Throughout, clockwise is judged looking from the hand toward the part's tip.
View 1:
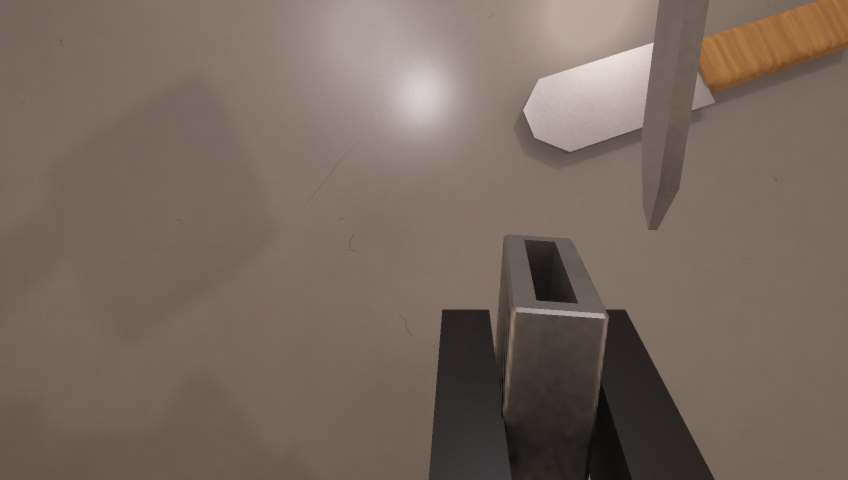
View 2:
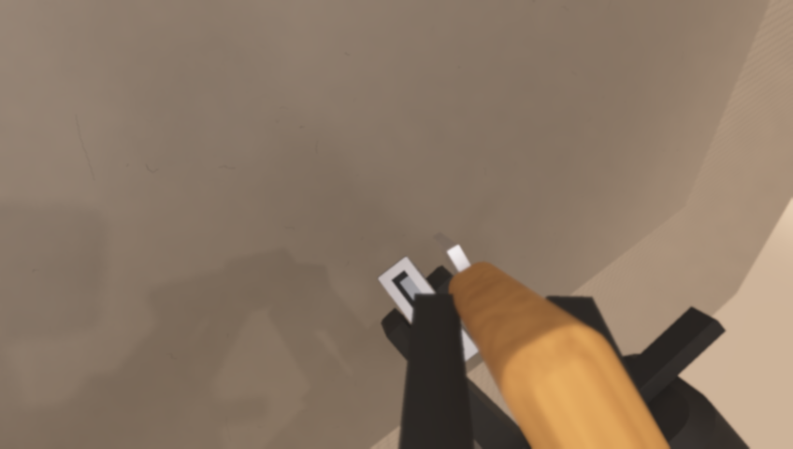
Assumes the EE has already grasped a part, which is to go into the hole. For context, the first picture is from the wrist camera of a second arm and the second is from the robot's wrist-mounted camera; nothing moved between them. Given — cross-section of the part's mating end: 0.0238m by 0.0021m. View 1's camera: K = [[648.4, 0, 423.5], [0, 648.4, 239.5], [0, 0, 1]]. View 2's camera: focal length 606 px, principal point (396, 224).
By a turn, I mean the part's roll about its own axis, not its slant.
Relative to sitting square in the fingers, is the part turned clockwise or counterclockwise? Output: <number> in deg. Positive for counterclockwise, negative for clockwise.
32
